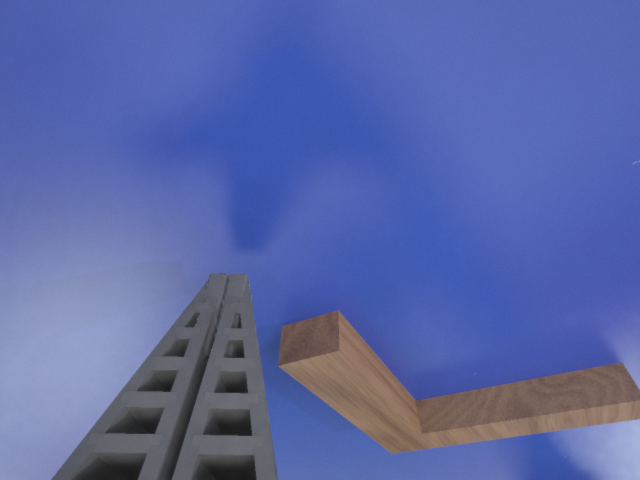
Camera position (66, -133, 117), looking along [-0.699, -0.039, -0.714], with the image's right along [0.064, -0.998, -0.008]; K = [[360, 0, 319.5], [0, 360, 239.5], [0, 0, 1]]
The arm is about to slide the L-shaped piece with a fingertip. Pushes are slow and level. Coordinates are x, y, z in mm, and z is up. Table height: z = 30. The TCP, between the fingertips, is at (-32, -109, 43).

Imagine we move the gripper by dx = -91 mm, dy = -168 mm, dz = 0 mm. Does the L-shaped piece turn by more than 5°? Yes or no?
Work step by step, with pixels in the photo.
The push goes from (232, 290) to (571, 411).
In the photo, it goes mostly right.
The center of mass is at (438, 402). Projected to the push's height, it's at (440, 410).
The push's line passes above the center of mass.
Pushing right, above the center of mass, turns it clockwise.
Answer: Yes
